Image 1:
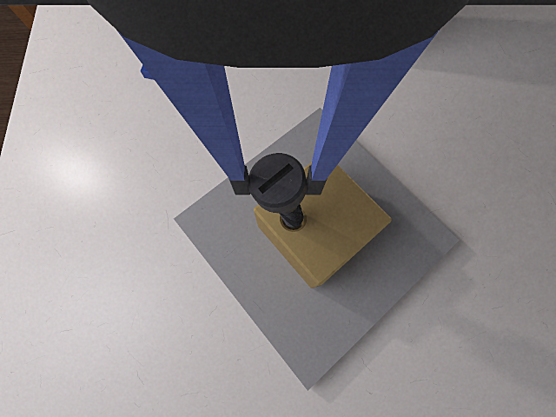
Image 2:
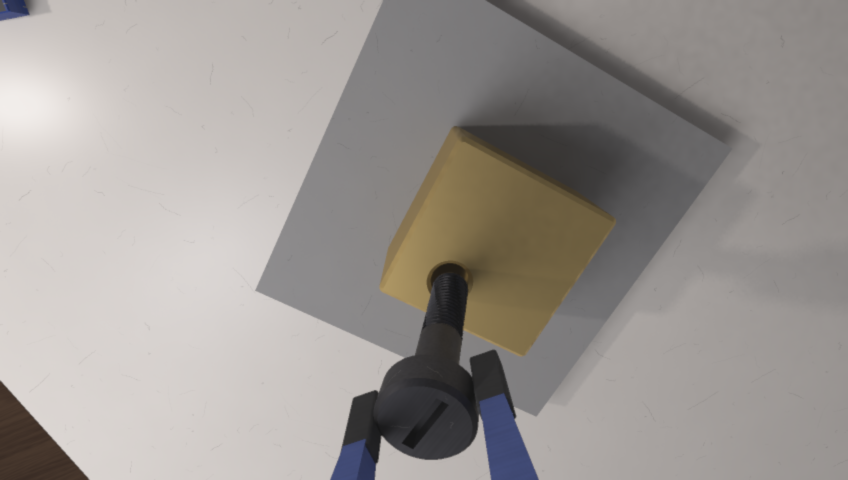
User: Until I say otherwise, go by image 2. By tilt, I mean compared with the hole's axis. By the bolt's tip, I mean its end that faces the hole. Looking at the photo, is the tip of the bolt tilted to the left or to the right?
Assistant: To the right.
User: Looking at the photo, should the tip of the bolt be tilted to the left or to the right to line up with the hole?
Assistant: To the left.
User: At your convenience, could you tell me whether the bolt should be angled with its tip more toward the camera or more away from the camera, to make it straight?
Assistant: Away
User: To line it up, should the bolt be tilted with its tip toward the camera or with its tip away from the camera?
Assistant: Tilt it 3° with its tip away from the camera.
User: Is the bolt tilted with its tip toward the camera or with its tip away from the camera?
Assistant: It's tilted 3° with its tip toward the camera.
